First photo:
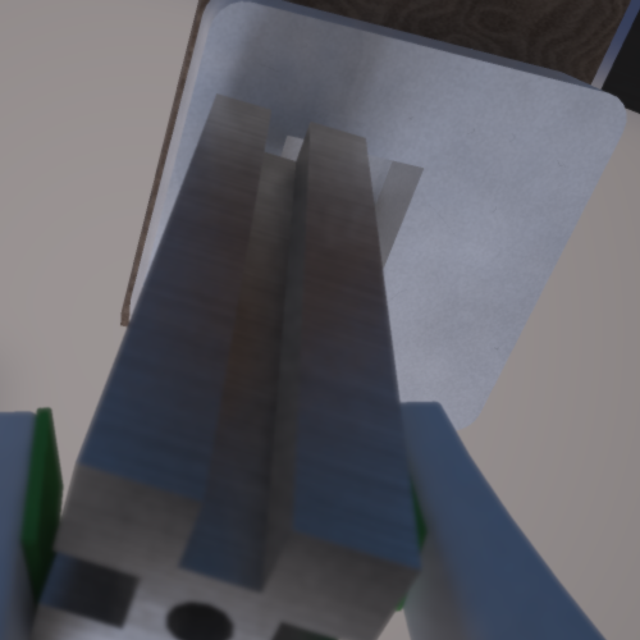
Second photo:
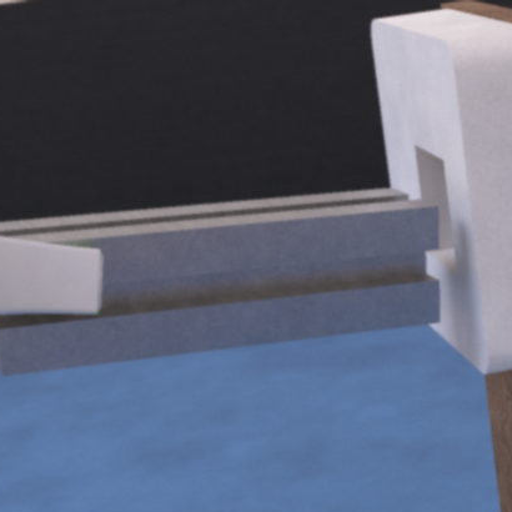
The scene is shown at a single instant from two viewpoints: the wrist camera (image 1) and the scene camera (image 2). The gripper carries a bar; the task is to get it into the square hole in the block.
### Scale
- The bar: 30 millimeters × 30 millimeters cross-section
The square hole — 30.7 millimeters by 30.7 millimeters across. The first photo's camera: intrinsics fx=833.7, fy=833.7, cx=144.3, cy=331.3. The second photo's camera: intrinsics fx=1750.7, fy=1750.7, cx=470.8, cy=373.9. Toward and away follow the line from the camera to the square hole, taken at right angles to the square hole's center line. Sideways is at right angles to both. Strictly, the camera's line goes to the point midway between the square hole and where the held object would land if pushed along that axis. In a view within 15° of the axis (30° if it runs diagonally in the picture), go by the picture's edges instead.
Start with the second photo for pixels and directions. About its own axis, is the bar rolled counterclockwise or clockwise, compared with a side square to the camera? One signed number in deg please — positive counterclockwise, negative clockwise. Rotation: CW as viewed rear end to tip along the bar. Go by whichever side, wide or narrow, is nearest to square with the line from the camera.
-13
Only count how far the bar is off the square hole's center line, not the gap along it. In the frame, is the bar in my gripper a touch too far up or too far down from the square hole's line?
down
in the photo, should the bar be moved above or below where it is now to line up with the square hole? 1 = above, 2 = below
1
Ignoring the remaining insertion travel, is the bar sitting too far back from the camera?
No.
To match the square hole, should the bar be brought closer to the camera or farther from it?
Farther
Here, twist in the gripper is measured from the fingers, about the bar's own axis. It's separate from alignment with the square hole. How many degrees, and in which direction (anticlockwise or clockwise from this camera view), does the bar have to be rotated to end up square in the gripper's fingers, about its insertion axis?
16°, anticlockwise
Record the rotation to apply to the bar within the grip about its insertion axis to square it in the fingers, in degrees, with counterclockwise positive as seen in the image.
+16°
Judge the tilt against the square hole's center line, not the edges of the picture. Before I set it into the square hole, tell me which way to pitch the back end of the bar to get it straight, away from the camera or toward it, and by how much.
Away from the camera by 10°
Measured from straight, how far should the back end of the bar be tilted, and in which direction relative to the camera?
10°, away from the camera
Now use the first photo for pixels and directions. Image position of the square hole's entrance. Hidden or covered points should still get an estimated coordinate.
[332, 218]
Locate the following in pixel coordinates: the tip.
[266, 185]
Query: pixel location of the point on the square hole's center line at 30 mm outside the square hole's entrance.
[363, 274]
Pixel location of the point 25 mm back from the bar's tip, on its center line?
[258, 237]
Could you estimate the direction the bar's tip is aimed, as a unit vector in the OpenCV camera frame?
[0.18, -0.52, 0.84]
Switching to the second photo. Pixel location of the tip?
[416, 253]
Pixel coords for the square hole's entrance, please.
[435, 208]
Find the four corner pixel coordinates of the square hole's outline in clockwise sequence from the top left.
[414, 144], [443, 160], [457, 274], [428, 252]
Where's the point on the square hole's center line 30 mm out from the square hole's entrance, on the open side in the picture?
[327, 226]
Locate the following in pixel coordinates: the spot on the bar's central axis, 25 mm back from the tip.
[325, 263]
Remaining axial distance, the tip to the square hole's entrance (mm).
11.1 mm
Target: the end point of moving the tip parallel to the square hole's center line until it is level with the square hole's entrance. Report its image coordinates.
[457, 246]
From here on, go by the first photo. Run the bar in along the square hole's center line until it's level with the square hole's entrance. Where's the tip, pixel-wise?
[260, 169]
